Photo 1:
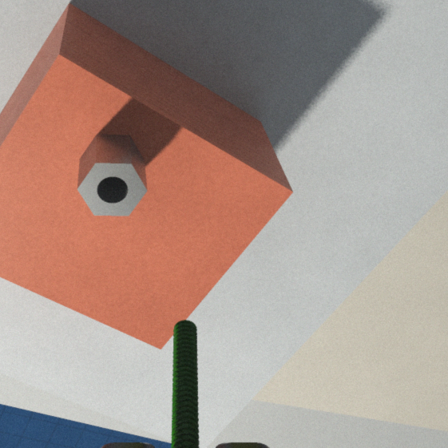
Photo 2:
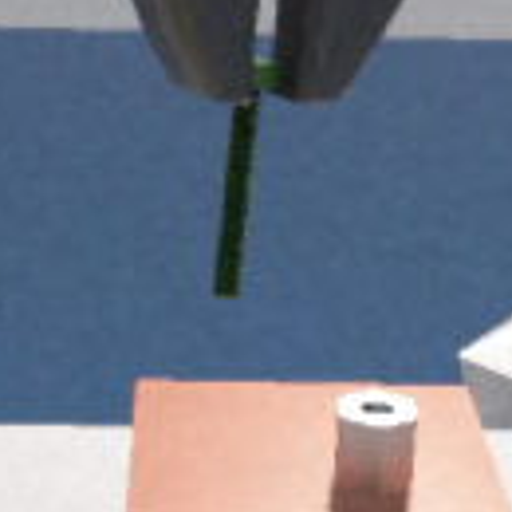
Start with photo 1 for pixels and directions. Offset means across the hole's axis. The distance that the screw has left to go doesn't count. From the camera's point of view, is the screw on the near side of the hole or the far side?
The far side.
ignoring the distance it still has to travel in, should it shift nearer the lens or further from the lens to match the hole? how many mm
nearer the lens, 20.8 mm
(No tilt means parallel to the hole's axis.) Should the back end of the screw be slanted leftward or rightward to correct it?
It should be slanted rightward.
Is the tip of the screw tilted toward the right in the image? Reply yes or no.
yes
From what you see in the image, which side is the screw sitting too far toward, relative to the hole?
The right
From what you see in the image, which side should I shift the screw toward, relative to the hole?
The left
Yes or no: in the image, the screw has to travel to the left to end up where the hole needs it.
Yes
